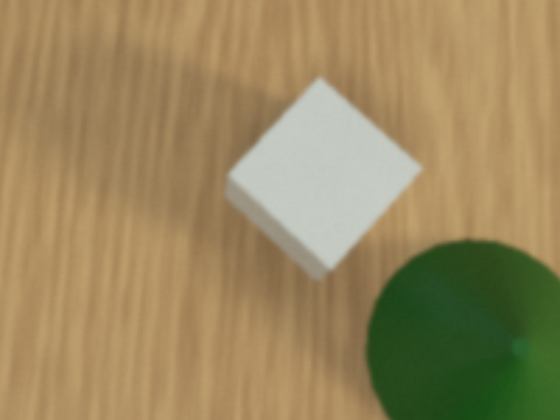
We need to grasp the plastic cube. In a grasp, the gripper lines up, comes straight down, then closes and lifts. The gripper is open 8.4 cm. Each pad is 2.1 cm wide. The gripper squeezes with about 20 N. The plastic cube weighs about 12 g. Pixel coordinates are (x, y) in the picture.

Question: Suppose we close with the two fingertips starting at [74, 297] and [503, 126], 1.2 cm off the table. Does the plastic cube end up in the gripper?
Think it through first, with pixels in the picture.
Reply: Way in: clear.
The fingers overlap it by 1.1 cm from their tips.
Width at the pads: 3.0 cm
Once gripped, the pads press on it head-on.
Weight: about 12 g
Center of mass: [318, 182], 0.3 cm horizontally from the middle of where it's gripped
The pads can hold that.
Answer: Yes
